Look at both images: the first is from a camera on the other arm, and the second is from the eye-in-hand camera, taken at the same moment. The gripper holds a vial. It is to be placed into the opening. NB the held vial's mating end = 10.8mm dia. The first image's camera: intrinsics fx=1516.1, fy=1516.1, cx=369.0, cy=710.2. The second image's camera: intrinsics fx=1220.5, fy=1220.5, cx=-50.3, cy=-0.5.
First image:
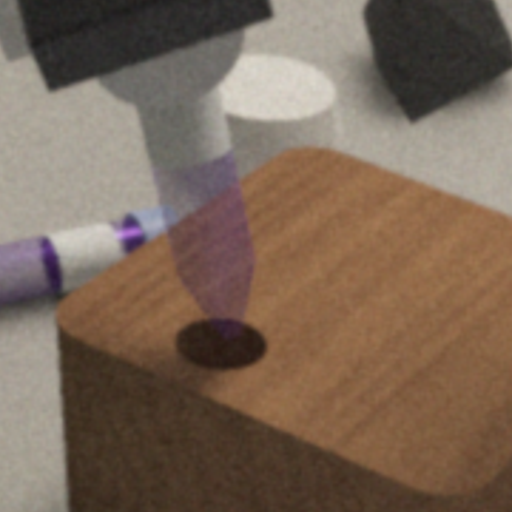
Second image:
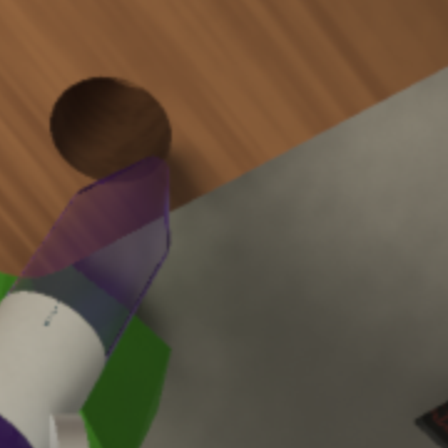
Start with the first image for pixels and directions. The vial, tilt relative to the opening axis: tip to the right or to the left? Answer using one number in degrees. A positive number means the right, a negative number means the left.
14.2
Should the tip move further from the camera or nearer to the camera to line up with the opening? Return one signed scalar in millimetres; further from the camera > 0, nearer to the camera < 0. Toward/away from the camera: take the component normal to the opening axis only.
5.7
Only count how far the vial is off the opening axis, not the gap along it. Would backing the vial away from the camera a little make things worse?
No
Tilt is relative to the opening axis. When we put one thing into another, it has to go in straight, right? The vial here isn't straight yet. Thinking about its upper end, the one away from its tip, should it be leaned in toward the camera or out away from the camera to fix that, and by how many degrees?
In toward the camera, 11.2 degrees.
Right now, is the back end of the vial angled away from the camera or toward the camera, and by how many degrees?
Away from the camera, 11.2 degrees
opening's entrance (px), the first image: x=221, y=343
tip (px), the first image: x=231, y=334
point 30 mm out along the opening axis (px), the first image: x=226, y=146
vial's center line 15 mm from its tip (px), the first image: x=207, y=228
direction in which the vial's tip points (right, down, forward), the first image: [0.16, 0.79, 0.59]
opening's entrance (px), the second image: x=109, y=130
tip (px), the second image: x=156, y=166
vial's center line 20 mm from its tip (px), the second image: x=73, y=299
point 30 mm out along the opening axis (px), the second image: x=53, y=301
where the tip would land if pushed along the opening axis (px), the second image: x=163, y=140
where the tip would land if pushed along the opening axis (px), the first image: x=230, y=366
